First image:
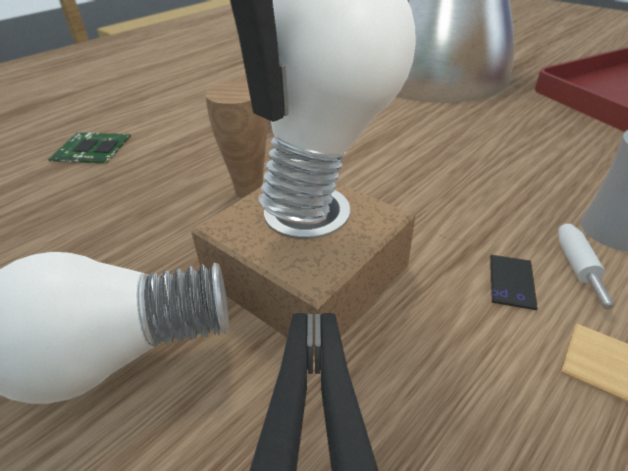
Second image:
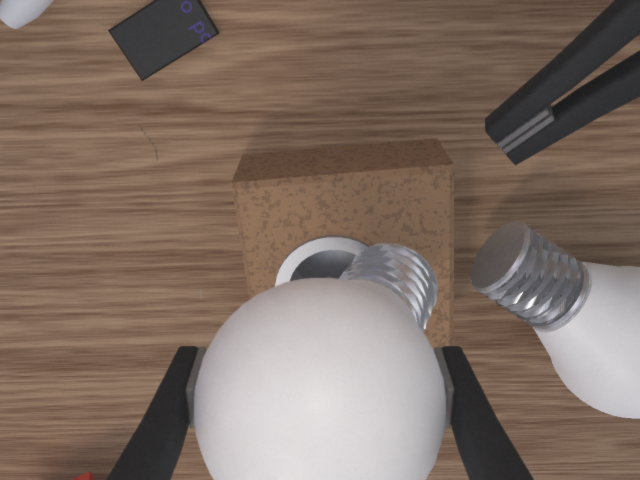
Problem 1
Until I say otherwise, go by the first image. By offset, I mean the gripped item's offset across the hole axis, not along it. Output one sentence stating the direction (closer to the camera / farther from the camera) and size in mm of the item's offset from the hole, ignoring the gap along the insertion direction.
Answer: The item is 18 mm closer to the camera.
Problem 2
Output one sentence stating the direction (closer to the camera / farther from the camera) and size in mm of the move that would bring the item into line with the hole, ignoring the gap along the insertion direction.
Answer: Move it 18 mm farther from the camera.
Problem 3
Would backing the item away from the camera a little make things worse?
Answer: No
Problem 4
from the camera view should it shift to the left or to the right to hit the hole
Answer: to the right
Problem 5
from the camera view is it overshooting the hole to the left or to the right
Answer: to the left
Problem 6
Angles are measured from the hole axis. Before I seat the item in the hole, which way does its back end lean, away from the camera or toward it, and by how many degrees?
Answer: Away from the camera, by 13.5 degrees.
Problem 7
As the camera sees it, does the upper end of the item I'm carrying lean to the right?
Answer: Yes
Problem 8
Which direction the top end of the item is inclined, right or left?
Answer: It is inclined to the right.
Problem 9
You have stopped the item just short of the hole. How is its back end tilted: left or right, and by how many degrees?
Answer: Right, 16.6°
